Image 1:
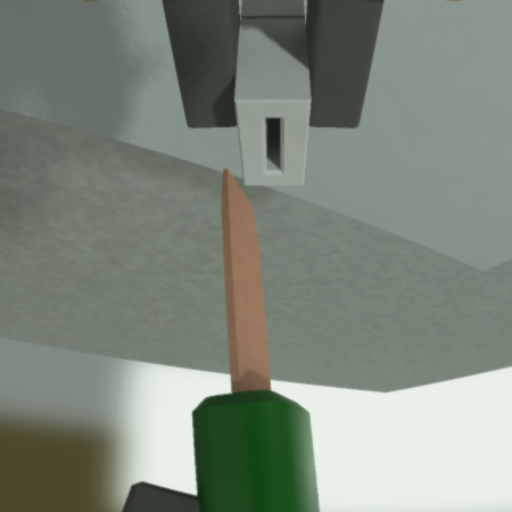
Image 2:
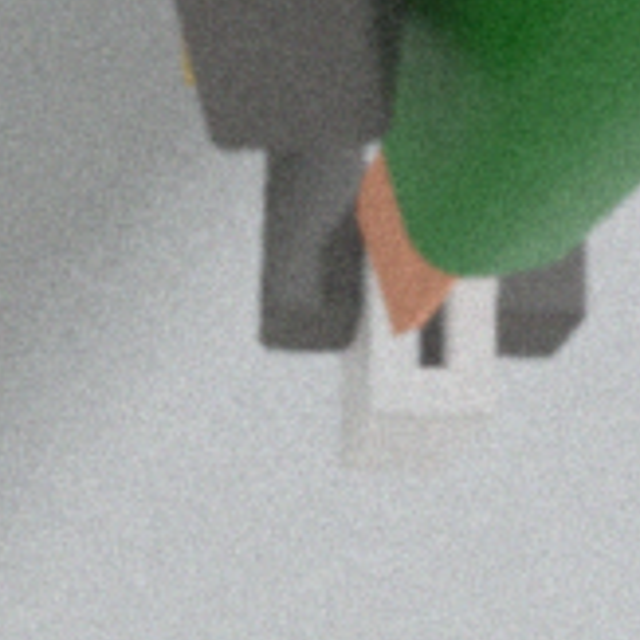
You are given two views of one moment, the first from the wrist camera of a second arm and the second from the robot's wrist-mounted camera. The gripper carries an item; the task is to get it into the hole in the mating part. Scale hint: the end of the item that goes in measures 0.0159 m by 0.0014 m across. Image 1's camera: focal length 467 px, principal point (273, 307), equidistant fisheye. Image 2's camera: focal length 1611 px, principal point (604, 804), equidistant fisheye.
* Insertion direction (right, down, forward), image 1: [0.00, -0.95, 0.32]
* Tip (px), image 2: (377, 272)
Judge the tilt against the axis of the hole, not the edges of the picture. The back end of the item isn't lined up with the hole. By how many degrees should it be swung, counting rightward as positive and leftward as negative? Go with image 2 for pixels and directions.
-5°
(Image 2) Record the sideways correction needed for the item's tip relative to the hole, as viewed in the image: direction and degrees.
Right, 5°
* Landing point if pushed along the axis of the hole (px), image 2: (370, 293)
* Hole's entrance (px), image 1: (273, 148)
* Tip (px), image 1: (238, 188)
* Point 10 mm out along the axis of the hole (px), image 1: (273, 188)
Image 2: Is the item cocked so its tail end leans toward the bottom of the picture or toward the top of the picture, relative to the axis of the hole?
Up
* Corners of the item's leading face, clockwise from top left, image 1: (223, 169), (227, 168), (252, 205), (249, 206)
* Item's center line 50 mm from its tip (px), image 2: (495, 97)
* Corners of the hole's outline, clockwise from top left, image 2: (421, 211), (447, 212), (445, 368), (418, 367)
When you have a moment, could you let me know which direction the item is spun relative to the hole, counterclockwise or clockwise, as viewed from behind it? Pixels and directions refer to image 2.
Counterclockwise
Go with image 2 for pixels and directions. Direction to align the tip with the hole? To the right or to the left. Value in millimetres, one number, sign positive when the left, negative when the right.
-6.7
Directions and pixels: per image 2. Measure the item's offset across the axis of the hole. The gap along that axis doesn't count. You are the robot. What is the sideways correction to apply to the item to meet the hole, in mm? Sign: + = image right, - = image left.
+6.7 mm
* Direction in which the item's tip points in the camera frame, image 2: [-0.30, -0.06, 0.95]
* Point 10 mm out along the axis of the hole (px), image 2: (444, 267)
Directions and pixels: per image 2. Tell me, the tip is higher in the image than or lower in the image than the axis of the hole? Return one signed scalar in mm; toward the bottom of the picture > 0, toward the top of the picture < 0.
0.6
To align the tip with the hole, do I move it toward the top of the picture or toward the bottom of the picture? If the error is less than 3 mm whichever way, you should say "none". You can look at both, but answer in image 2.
none
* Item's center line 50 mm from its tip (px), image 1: (258, 456)
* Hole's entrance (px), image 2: (433, 289)
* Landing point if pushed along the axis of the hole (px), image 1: (240, 150)
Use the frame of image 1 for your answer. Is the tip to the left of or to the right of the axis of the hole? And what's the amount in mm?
Left, 6.7 mm
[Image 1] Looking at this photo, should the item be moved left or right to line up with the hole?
It should be moved right.
